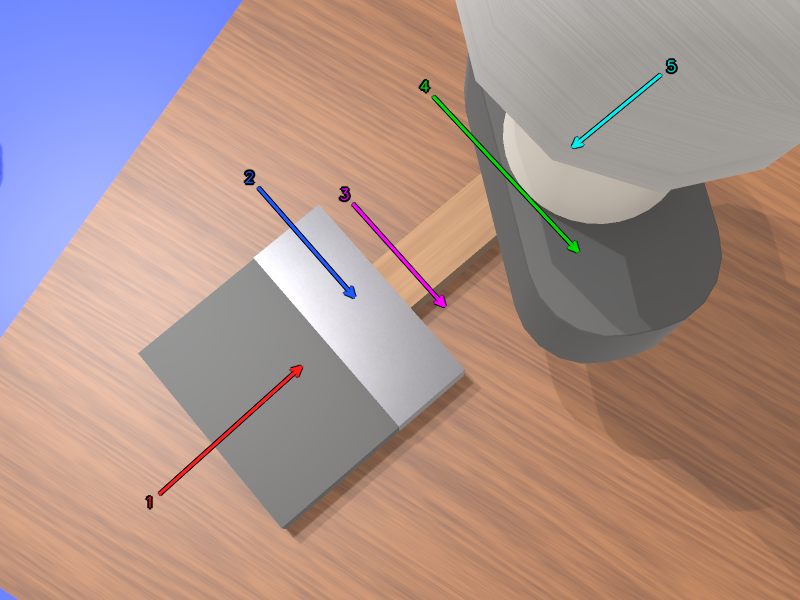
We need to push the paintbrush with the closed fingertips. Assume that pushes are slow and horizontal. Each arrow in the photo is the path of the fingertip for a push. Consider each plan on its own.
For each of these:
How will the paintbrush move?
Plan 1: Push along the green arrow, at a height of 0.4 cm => It slides, and turns clockwise by about 30° (seen from above).
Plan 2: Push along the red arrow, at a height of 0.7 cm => It slides along with almost no turn.
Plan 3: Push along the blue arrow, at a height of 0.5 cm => It slides along with almost no turn.
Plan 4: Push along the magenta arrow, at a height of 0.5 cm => It slides, and turns clockwise by about 25° (seen from above).
